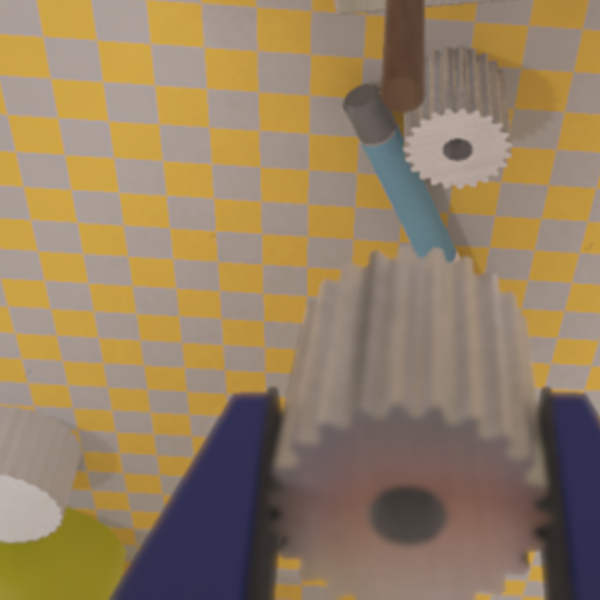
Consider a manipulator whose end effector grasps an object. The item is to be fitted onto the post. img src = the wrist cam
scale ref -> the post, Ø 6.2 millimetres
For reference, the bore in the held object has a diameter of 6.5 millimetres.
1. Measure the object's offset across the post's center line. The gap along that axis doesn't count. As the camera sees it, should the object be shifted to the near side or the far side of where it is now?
the far side
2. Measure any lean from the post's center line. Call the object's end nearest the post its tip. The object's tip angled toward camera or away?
away
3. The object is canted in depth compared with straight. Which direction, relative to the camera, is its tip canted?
Away from the camera
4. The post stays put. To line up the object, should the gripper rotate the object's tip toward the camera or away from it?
Rotate the tip 15° toward the camera.
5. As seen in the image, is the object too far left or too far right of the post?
Too far right
